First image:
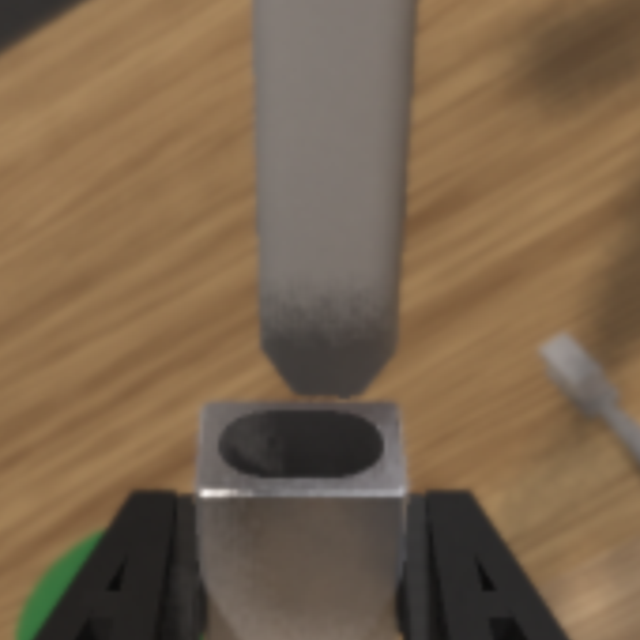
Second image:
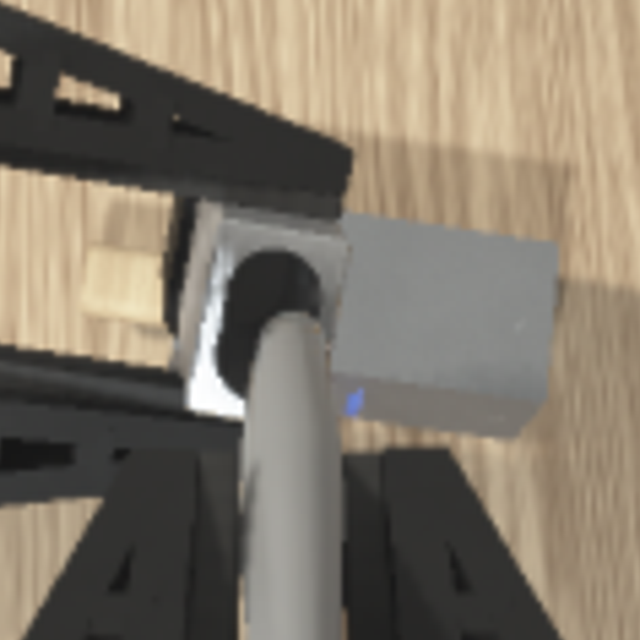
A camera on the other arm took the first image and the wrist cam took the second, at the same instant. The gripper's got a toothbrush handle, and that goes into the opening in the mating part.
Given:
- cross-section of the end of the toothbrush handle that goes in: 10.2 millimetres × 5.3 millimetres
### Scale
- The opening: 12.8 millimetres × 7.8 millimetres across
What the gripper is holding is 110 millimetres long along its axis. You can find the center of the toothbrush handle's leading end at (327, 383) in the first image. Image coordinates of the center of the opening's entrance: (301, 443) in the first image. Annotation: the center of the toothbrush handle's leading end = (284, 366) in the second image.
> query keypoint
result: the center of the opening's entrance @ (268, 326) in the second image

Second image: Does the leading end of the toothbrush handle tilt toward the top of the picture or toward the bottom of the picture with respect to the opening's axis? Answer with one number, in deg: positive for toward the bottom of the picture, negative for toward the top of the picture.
0.5

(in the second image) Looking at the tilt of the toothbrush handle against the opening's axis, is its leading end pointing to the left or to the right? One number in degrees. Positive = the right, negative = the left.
3.2

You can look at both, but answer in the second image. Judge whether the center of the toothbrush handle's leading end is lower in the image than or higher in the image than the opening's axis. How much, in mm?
Lower, 2.2 mm

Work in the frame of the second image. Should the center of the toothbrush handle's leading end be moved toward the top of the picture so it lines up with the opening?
Yes

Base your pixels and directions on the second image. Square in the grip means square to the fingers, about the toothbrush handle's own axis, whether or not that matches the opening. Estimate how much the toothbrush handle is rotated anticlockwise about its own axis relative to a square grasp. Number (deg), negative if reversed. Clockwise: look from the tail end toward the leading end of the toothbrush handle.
-13.2
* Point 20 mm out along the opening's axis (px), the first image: (301, 221)
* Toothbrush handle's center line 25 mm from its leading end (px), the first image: (333, 92)
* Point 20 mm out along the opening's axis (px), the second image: (283, 379)
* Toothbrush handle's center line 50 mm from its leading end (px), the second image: (292, 545)
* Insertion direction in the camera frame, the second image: [-0.06, -0.20, 0.98]
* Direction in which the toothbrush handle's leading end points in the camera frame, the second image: [0.00, -0.19, 0.98]
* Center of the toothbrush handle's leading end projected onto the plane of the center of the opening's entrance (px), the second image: (280, 354)
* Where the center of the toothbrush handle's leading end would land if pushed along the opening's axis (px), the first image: (327, 431)
